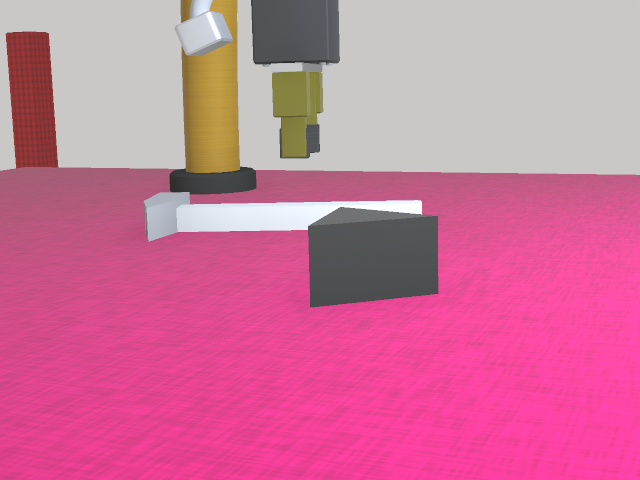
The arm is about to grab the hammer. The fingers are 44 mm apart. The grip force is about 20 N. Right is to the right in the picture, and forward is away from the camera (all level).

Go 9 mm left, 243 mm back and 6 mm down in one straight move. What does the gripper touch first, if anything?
Nothing
